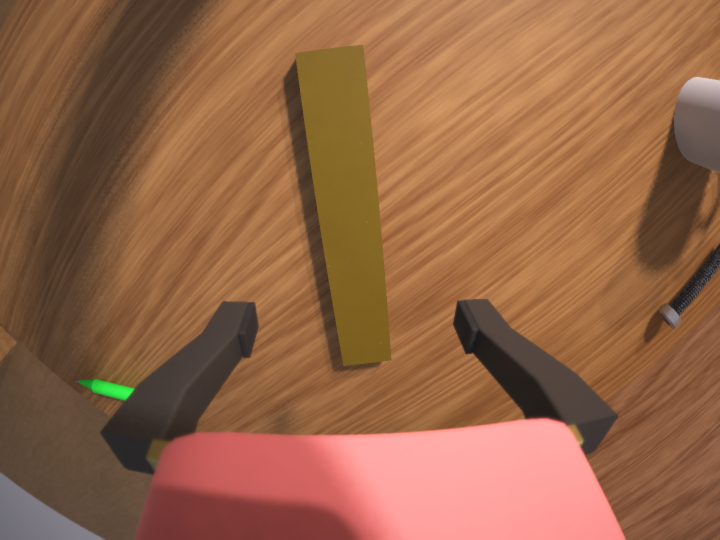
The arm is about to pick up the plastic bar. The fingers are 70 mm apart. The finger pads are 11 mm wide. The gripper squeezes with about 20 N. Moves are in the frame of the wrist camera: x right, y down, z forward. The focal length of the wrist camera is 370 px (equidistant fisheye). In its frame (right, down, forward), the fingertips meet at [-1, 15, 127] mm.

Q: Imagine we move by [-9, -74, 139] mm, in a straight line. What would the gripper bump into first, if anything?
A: The table

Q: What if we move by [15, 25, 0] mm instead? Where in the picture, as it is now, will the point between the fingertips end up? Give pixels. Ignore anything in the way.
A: [400, 382]

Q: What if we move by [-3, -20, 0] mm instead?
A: [348, 255]

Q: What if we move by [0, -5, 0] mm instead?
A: [357, 300]

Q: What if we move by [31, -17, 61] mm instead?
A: [417, 267]
